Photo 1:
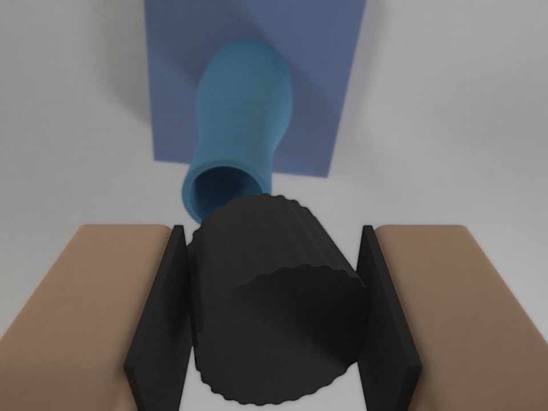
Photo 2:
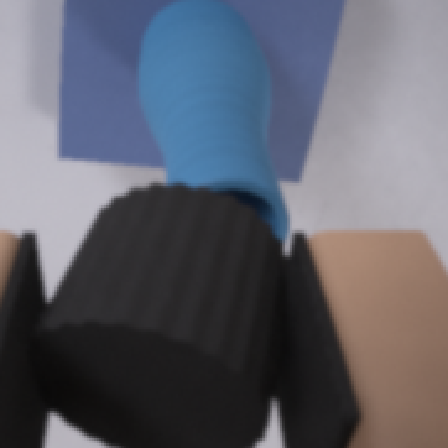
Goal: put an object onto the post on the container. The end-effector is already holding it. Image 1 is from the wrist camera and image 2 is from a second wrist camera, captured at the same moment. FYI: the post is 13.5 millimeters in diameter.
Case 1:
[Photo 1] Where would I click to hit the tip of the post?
[226, 199]
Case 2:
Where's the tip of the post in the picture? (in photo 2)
[228, 232]
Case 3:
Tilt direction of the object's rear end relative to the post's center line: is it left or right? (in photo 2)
Left
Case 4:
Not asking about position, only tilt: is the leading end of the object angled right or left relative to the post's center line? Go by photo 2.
Right
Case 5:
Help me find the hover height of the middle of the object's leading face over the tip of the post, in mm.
9.6
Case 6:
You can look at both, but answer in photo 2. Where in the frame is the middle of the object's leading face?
[187, 267]
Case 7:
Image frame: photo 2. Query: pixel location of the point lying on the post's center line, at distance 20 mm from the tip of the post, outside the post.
[250, 378]
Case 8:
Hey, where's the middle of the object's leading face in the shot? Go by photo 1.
[257, 257]
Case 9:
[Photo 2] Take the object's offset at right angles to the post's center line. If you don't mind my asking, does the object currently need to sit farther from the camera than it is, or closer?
farther
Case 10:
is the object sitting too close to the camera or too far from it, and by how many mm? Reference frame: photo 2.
too close to the camera, 3.7 mm
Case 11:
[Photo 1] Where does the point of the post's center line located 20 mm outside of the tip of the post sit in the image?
[207, 300]
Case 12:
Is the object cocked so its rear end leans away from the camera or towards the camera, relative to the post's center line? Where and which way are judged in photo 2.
Away
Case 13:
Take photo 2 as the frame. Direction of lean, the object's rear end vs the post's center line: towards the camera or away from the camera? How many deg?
3 degrees away
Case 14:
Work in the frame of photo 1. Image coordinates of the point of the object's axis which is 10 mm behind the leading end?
[277, 308]
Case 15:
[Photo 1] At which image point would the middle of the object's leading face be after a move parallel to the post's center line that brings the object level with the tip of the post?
[259, 216]
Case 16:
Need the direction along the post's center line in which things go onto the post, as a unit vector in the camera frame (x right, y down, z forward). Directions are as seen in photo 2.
[0.00, -0.55, 0.84]
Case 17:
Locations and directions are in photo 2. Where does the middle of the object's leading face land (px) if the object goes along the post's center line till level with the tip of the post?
[184, 208]
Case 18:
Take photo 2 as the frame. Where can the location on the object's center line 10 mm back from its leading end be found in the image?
[158, 354]
